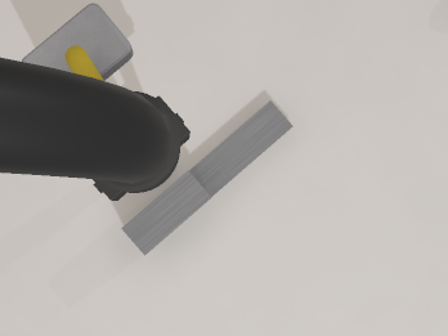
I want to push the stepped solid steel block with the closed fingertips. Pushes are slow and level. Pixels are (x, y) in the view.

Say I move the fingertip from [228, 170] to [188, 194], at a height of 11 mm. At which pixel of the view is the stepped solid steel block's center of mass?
[185, 197]

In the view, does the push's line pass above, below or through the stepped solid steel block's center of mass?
Through it

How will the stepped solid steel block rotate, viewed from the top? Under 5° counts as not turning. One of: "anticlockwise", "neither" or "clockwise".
neither
